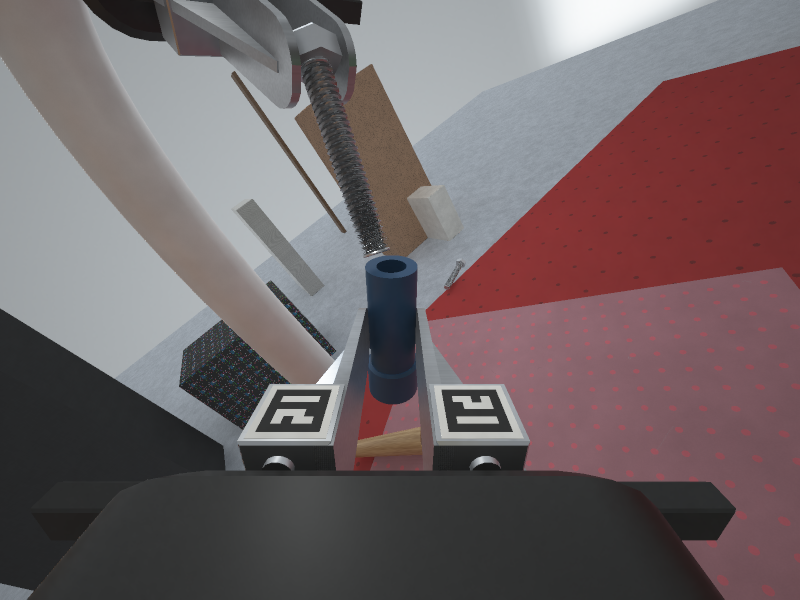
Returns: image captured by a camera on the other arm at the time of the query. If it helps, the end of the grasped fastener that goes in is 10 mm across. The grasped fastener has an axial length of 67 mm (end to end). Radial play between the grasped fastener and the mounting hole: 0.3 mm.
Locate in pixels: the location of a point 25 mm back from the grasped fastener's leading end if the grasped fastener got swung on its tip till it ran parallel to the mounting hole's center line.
[373, 175]
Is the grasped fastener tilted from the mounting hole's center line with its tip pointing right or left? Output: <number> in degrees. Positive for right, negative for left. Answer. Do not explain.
17
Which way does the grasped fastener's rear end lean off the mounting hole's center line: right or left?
left
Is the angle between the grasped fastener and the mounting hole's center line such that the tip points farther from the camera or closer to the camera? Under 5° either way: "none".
closer
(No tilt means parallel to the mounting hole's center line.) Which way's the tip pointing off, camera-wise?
Toward the camera.
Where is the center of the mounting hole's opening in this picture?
[391, 266]
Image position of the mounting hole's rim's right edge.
[406, 265]
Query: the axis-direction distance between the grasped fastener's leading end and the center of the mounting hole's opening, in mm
5.1
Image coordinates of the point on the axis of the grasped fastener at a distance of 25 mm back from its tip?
[352, 179]
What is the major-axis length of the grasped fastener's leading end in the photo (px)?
29
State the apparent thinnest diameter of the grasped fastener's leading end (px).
0
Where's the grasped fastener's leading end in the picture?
[376, 254]
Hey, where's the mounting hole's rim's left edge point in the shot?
[376, 266]
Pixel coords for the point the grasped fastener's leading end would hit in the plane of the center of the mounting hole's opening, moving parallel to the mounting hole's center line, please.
[377, 267]
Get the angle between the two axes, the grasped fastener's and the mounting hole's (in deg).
28
